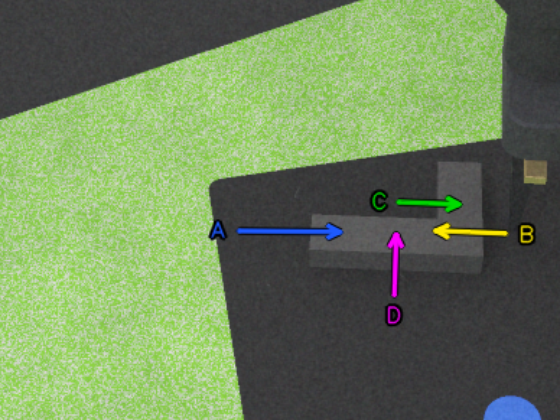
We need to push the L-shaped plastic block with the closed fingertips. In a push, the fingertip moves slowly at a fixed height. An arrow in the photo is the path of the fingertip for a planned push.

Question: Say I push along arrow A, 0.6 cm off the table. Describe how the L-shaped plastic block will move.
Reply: It slides along with almost no turn.
